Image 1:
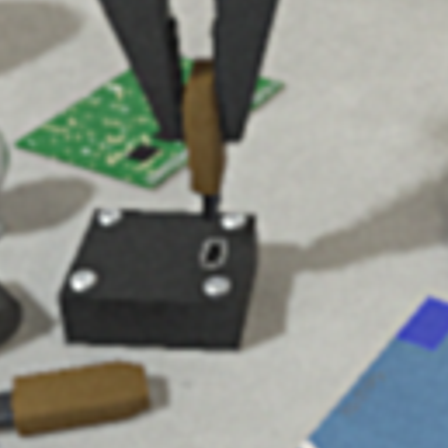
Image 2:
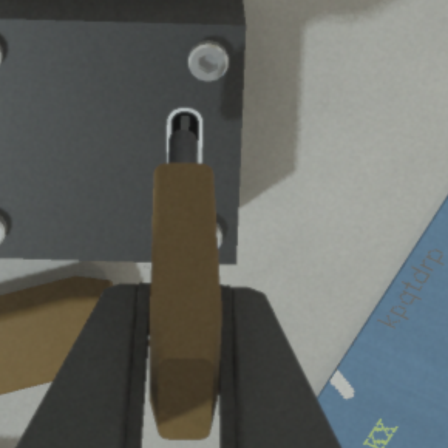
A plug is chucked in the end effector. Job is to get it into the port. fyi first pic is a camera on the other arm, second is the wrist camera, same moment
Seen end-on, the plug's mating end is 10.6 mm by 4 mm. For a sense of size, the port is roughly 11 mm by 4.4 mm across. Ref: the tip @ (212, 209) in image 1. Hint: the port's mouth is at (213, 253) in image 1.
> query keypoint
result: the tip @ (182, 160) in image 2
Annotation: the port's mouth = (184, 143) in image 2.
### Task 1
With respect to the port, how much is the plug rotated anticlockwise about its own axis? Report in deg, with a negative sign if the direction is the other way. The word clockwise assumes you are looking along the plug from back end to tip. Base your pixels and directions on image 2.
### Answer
0
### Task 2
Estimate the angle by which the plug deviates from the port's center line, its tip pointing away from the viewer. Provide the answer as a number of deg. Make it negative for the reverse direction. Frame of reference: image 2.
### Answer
-7
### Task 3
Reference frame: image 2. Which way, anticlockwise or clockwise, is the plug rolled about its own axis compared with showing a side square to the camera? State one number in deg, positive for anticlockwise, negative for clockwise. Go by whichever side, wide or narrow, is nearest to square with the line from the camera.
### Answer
-2
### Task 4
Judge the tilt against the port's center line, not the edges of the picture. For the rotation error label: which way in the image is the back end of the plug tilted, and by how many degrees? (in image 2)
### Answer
Right, 2°
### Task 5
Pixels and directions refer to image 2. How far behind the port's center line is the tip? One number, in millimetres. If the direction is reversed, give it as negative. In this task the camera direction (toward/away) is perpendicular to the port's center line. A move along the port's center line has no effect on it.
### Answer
-3.2
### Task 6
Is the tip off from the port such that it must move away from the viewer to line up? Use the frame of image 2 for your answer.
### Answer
Yes
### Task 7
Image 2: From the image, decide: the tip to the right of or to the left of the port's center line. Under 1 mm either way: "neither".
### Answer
neither
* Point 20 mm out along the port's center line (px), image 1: (208, 187)
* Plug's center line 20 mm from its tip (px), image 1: (207, 147)
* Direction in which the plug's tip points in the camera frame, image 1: [0.00, 0.74, 0.68]
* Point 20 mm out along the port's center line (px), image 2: (182, 212)
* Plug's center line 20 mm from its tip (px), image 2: (183, 256)
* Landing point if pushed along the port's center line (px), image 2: (183, 124)
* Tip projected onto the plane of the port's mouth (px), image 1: (214, 246)
